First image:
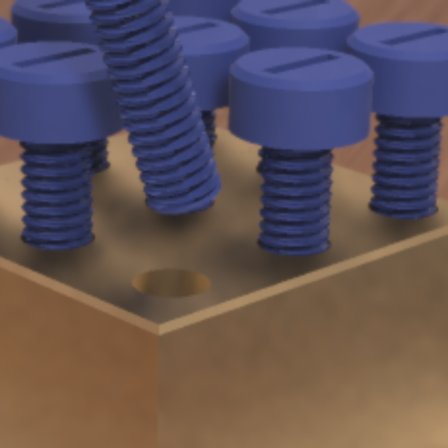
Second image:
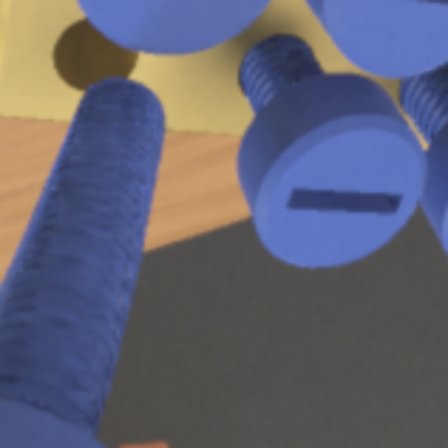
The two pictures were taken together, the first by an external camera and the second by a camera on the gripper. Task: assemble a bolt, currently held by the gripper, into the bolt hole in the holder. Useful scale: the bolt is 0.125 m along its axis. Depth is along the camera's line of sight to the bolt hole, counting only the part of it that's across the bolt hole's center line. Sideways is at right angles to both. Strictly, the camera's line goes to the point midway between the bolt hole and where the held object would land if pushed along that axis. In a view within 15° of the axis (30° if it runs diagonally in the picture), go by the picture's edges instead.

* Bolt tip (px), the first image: (185, 196)
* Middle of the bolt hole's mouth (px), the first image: (171, 282)
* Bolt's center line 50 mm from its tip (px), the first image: (130, 13)
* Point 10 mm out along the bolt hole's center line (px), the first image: (172, 246)
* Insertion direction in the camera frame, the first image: [-0.02, 0.89, 0.45]
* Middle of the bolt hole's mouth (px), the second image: (96, 54)
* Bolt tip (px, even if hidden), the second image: (121, 118)
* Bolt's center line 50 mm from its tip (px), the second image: (82, 247)
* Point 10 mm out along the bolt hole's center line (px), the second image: (102, 77)
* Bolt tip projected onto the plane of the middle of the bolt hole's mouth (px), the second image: (106, 63)
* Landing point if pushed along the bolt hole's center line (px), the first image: (184, 282)

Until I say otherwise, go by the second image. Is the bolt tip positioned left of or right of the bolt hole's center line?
Right

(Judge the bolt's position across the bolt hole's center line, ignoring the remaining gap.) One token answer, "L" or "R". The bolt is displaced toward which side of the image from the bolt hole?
R

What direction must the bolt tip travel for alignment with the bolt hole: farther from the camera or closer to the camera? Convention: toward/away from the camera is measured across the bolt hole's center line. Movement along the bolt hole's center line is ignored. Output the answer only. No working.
Closer

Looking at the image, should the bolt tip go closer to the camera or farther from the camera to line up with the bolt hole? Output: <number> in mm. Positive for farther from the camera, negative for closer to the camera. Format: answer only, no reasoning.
-2.8

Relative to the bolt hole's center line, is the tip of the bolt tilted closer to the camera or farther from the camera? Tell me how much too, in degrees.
Farther, 12°

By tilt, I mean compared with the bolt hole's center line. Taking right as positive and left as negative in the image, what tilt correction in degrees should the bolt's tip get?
-13°

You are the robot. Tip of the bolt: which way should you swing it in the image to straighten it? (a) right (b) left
b
